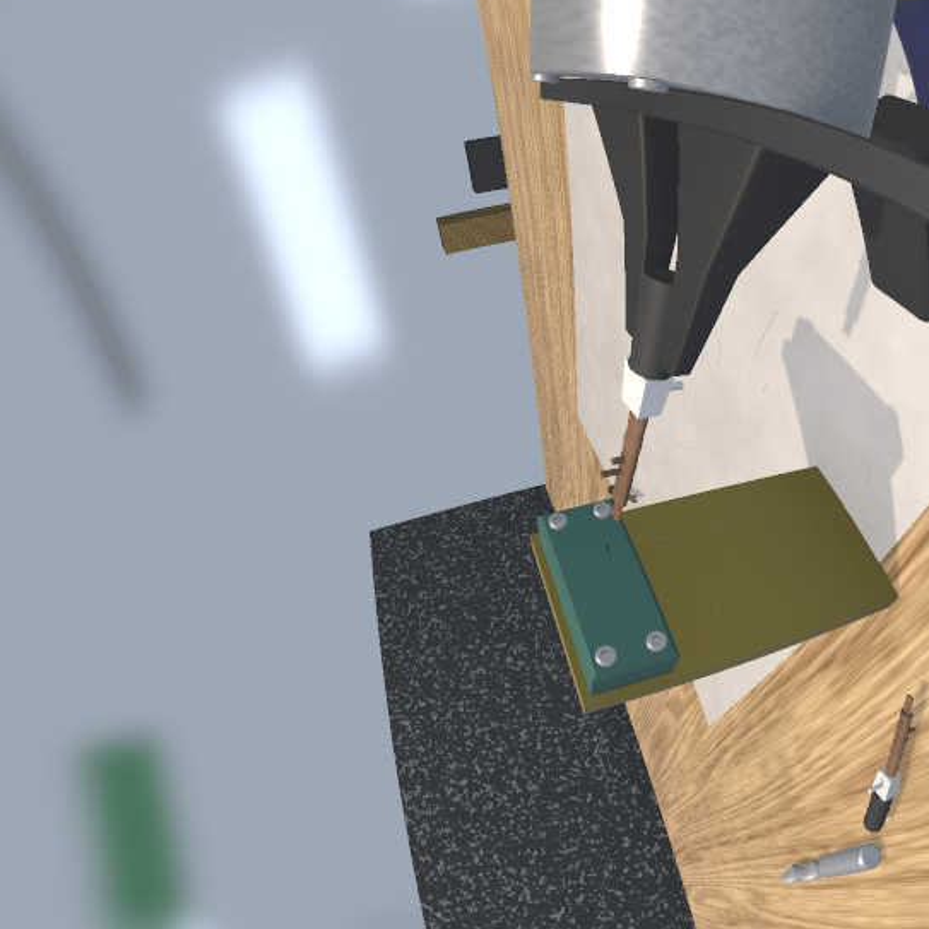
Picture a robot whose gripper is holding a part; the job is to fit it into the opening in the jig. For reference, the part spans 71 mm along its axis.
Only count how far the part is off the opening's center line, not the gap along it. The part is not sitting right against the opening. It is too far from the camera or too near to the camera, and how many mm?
Too far from the camera, by 3 mm.
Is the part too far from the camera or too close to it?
Too far from the camera, by 3 mm.
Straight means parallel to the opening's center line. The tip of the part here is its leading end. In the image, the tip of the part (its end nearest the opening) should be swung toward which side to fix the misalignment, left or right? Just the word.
right
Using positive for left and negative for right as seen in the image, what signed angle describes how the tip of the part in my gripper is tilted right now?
6°
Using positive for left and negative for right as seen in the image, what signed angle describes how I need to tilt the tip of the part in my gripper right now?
-6°
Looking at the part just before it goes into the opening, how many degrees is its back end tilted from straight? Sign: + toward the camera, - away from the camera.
-6°
